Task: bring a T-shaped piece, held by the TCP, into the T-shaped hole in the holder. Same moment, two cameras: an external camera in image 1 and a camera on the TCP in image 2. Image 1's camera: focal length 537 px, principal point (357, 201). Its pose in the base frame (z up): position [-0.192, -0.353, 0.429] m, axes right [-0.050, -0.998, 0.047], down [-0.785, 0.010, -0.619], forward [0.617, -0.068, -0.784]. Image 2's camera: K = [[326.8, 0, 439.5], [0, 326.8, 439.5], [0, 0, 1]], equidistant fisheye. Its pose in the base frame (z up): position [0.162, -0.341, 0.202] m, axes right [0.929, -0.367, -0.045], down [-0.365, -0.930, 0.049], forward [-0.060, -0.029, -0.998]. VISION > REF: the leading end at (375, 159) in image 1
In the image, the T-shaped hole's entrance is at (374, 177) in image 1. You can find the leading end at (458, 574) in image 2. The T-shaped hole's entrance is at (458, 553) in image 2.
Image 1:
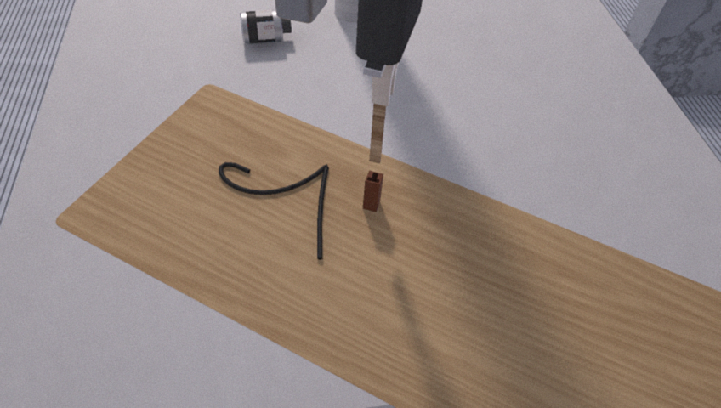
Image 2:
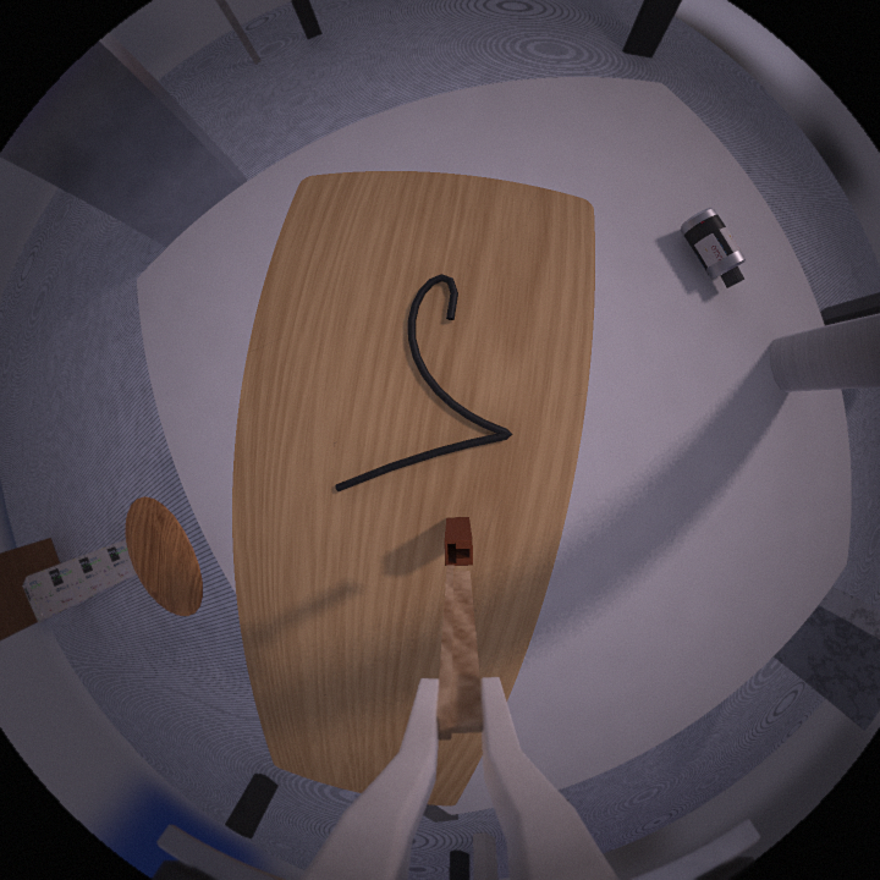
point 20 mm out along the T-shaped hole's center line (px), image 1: (375, 163)
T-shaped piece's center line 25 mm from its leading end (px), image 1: (377, 139)
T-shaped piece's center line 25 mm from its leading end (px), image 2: (459, 602)
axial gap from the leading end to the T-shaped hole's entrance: 25.4 mm
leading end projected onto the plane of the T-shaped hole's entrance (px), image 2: (458, 552)
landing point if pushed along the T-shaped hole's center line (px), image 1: (373, 177)
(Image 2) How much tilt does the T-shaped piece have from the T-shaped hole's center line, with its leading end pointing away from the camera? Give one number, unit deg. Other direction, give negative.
1
